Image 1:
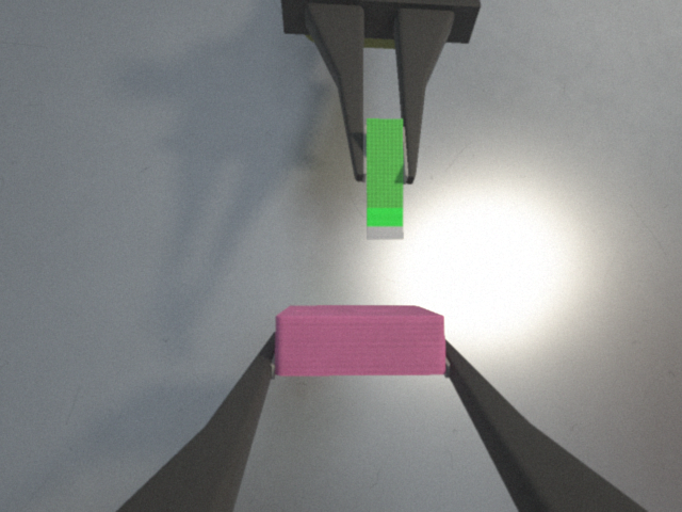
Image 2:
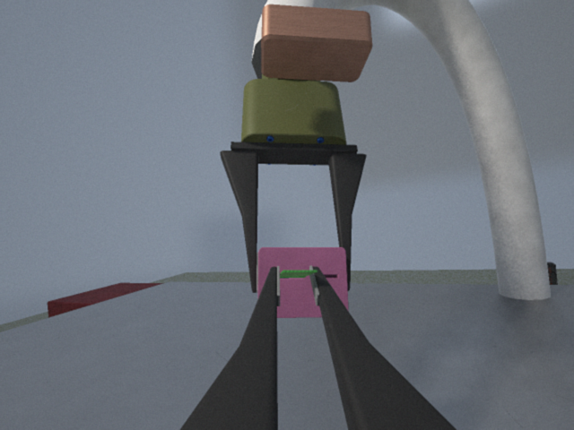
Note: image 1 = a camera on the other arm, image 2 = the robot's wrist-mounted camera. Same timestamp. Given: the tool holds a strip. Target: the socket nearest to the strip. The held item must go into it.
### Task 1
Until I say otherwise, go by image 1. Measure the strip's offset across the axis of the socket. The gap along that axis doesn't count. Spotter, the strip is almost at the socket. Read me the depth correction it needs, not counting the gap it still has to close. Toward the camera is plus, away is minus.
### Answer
+1 mm
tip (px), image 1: (385, 239)
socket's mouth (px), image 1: (377, 310)
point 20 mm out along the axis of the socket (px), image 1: (377, 247)
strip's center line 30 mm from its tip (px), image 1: (384, 146)
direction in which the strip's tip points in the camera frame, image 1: [0.00, 1.00, -0.02]
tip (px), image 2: (290, 277)
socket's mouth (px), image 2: (291, 276)
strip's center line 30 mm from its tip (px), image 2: (297, 272)
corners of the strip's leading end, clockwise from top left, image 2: (277, 275), (302, 275), (302, 278), (277, 278)
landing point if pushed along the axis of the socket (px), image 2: (286, 277)
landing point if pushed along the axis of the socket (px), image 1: (385, 310)
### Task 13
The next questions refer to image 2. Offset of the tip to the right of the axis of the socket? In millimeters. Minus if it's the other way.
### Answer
-3
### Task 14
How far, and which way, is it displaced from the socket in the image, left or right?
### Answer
3 mm left
